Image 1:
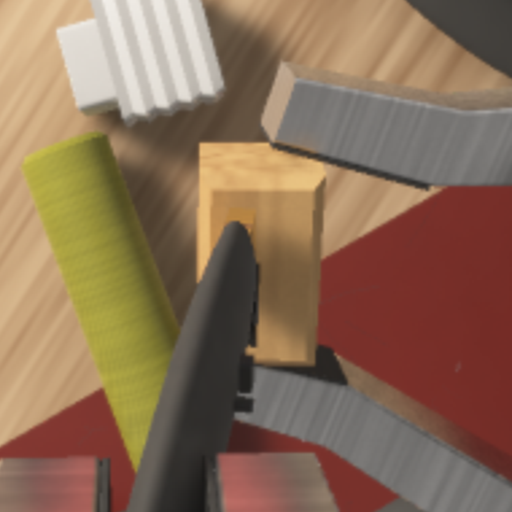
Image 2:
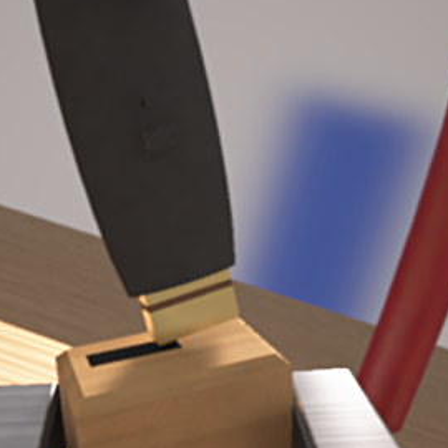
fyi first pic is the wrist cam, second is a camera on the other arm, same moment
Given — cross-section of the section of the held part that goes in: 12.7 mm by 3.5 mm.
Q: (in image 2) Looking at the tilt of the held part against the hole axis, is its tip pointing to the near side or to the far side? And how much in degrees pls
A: Near side, 7°
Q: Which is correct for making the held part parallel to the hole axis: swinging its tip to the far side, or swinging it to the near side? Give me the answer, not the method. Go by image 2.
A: Far side
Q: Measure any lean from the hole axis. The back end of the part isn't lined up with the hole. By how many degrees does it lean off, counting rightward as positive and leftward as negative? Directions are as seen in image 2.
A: -10°
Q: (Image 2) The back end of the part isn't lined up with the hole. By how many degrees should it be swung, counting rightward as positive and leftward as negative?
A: +10°
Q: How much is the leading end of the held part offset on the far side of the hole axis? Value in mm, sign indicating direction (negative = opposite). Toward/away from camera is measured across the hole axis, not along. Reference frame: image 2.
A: 3.1
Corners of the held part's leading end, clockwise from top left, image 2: [153, 339], [228, 312], [237, 317], [159, 345]
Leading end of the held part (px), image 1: [242, 247]
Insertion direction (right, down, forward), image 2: [0.06, 0.96, 0.27]
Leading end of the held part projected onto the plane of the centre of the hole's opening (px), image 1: [242, 243]
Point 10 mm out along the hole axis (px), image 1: [247, 339]
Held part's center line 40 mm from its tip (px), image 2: [124, 47]
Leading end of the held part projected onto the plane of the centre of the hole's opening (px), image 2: [195, 336]
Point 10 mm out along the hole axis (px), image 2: [128, 283]
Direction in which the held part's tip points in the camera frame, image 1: [0.22, -0.49, 0.84]
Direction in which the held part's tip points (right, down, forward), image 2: [0.24, 0.96, 0.16]
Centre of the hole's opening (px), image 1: [244, 305]
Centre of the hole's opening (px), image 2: [134, 351]
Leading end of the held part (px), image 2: [195, 328]
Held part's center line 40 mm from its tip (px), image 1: [188, 446]
